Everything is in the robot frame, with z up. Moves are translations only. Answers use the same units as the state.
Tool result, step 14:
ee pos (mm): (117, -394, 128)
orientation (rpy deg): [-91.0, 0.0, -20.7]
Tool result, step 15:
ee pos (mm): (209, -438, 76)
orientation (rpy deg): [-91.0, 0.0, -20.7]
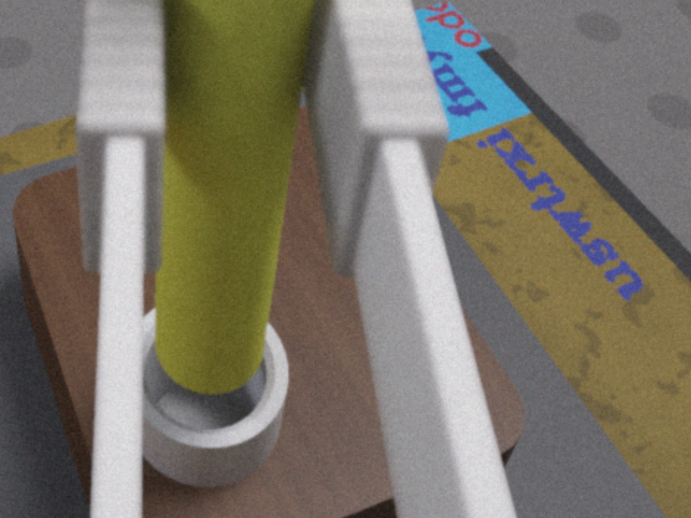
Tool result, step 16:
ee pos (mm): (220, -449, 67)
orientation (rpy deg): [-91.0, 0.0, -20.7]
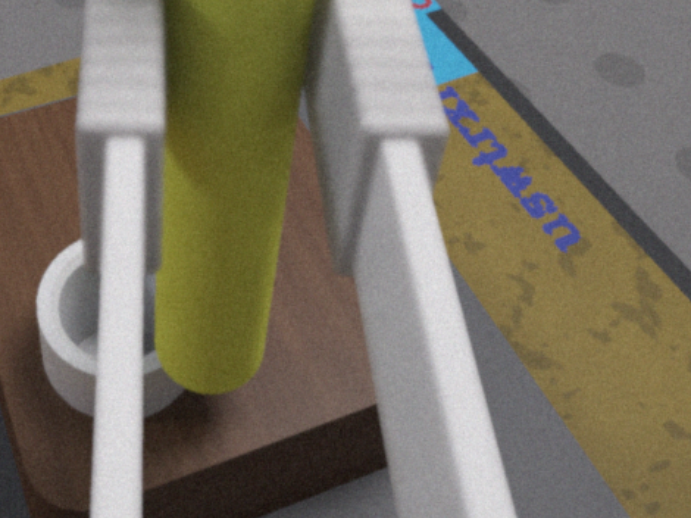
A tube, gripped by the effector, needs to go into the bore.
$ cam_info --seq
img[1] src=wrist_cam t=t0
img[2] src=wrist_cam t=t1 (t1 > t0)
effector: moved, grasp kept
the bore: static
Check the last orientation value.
[-91.0, 0.0, -20.7]
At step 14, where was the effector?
(117, -394, 128)
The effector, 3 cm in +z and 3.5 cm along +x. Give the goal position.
(255, -449, 97)
